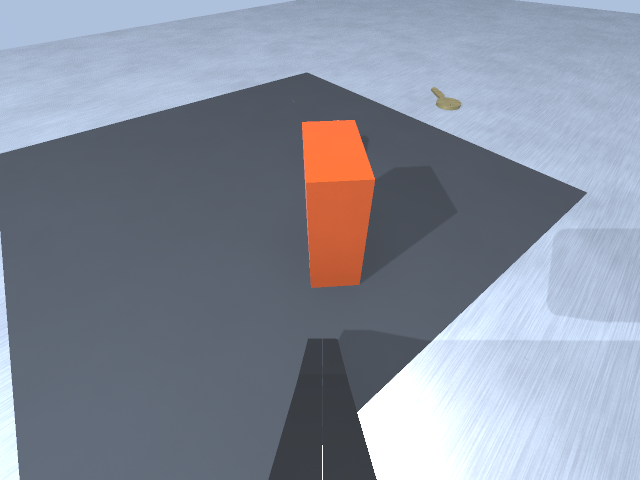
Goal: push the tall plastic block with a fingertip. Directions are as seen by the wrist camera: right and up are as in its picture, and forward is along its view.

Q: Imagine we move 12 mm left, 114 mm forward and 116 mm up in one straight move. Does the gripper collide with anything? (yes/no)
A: yes

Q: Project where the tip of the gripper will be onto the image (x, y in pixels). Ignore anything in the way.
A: (306, 160)

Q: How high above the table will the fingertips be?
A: 9 mm
